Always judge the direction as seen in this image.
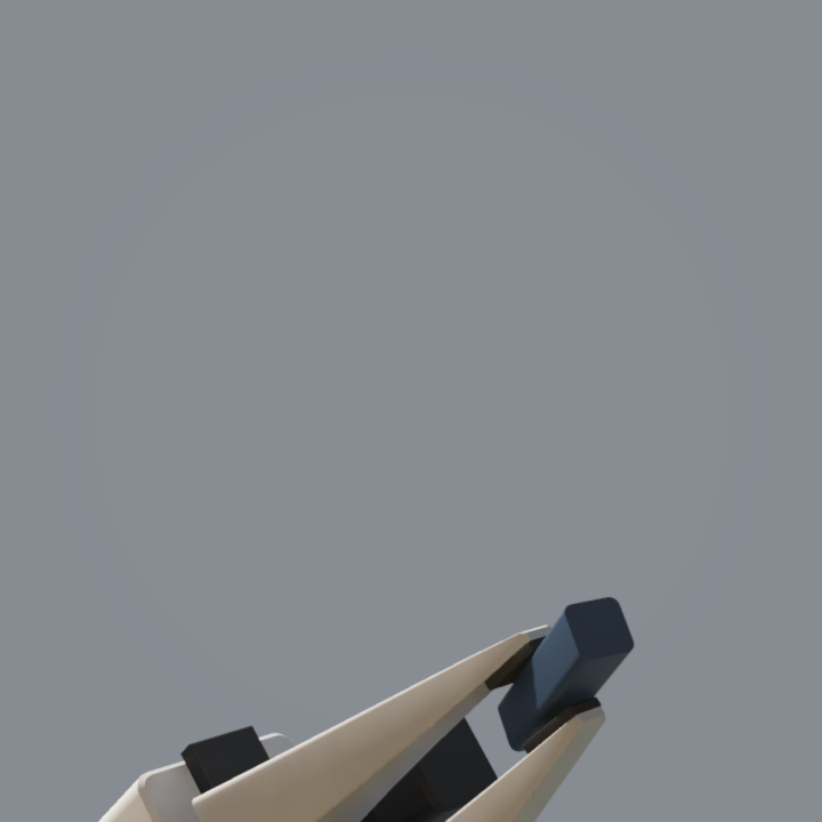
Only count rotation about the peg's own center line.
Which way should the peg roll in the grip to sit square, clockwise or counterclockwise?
counterclockwise
